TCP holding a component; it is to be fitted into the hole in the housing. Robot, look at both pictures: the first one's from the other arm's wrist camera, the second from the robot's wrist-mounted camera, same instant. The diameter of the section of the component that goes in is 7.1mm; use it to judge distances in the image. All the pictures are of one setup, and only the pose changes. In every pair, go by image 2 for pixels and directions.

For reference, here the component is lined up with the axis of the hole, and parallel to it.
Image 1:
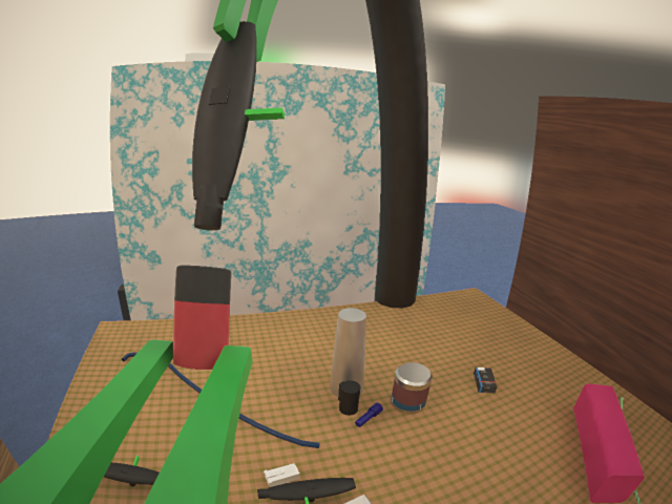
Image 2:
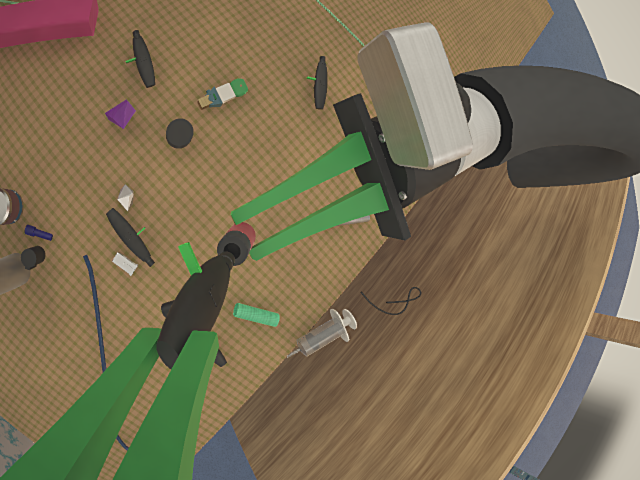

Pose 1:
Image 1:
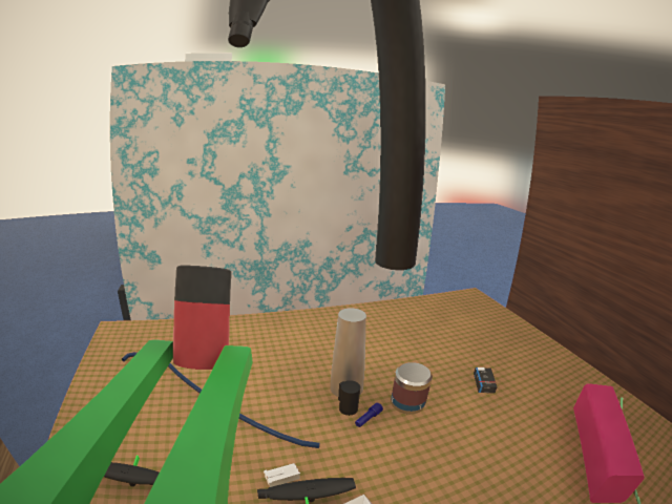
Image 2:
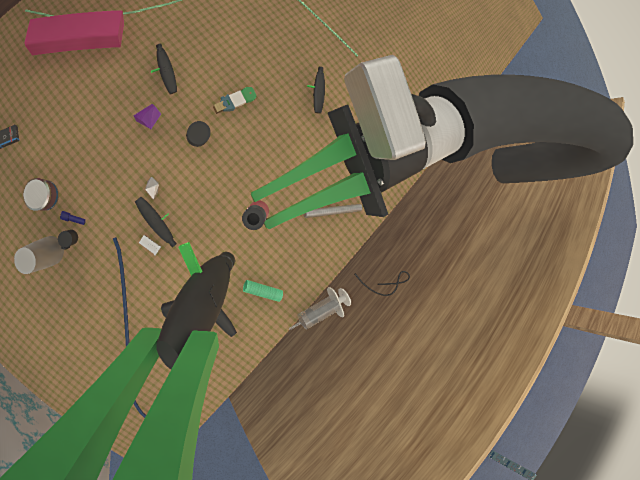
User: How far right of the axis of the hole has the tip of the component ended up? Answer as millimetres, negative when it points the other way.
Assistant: -0.1

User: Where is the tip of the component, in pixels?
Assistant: (227, 259)
